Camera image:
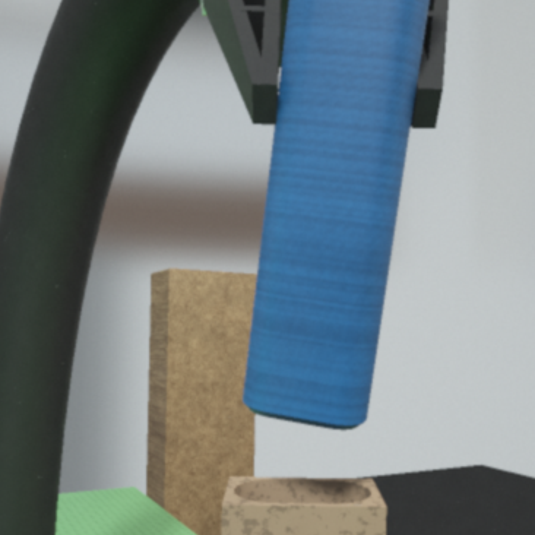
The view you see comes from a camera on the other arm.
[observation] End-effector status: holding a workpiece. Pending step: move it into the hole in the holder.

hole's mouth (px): (302, 490)
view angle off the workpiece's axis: 73°
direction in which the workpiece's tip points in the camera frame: [-0.12, 0.98, 0.16]
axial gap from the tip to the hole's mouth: 12.2 mm
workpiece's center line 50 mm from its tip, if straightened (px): (310, 83)
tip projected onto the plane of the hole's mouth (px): (301, 495)
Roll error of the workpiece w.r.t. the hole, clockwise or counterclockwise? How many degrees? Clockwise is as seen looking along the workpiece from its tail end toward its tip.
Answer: clockwise, 12°
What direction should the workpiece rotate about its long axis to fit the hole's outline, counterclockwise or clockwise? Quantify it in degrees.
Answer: counterclockwise, 12°
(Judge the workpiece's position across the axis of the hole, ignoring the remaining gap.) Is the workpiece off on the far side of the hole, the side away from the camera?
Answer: No
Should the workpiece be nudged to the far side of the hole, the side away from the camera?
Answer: Yes
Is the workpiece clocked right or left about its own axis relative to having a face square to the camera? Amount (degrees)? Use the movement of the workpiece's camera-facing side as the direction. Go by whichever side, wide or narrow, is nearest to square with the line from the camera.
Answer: left, 8°
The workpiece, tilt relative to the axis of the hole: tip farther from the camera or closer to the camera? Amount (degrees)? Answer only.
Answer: farther, 7°
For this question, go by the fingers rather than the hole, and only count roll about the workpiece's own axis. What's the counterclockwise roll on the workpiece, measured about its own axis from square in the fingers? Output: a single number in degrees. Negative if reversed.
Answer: -12
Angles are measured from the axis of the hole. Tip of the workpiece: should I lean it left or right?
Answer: Right.
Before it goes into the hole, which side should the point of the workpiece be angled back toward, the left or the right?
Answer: It should be angled back toward the right.
